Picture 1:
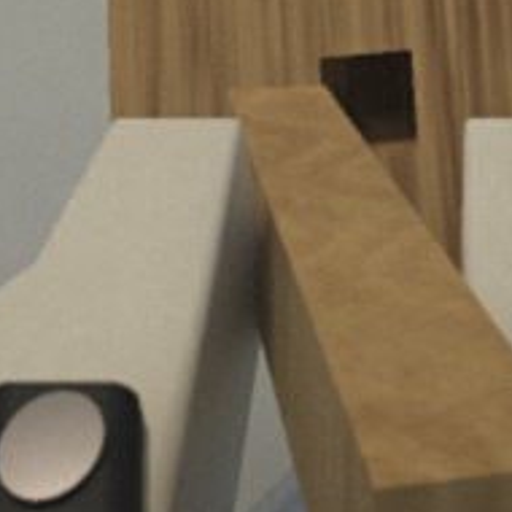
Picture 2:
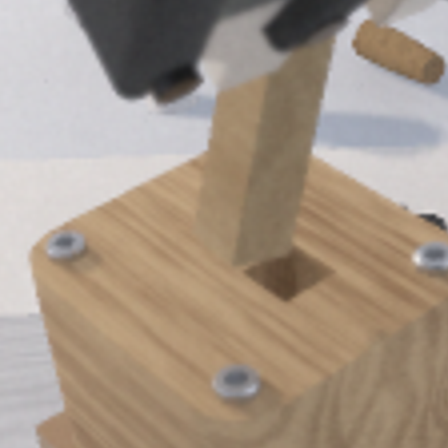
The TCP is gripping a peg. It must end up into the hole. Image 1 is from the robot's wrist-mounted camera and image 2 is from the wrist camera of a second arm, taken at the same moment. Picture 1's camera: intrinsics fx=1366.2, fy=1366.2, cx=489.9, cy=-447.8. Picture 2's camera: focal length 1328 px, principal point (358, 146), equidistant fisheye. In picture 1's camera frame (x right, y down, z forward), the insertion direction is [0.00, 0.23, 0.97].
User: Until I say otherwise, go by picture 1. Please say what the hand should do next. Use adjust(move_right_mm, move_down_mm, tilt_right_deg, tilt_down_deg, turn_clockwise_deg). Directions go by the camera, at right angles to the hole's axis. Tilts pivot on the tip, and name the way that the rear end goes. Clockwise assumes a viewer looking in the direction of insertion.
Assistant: adjust(7.0, -1.5, -15, -3, -5)
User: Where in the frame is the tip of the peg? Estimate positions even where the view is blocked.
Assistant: (274, 139)
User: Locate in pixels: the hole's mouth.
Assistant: (368, 102)
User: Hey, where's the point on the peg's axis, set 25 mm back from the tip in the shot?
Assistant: (316, 230)
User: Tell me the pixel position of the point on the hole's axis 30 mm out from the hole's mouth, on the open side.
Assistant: (328, 175)
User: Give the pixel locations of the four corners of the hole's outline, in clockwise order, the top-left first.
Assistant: (319, 58), (411, 49), (418, 147), (325, 157)
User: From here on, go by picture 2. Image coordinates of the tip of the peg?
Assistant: (241, 243)
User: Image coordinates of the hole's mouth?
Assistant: (288, 271)
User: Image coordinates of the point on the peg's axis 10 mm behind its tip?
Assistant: (255, 168)
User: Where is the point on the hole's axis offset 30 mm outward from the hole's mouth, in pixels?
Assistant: (269, 58)
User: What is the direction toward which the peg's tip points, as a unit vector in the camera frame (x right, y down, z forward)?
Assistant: [-0.20, 0.88, 0.44]
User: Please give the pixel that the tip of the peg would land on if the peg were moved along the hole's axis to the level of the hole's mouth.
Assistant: (248, 301)
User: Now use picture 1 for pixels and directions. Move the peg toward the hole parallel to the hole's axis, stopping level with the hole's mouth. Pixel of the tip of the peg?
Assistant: (289, 120)
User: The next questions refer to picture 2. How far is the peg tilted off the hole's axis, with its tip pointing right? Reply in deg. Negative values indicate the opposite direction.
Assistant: -14.6
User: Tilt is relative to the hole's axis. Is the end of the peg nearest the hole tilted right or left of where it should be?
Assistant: left
